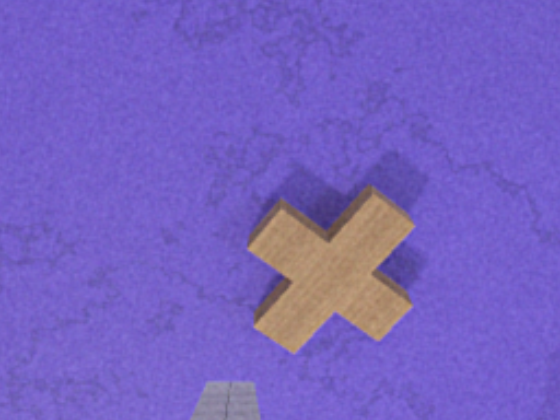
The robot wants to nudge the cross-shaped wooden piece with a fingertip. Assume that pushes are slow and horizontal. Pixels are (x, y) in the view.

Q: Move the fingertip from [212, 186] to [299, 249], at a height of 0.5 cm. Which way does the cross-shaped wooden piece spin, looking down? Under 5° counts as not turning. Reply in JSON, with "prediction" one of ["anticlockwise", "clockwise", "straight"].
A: {"prediction": "straight"}
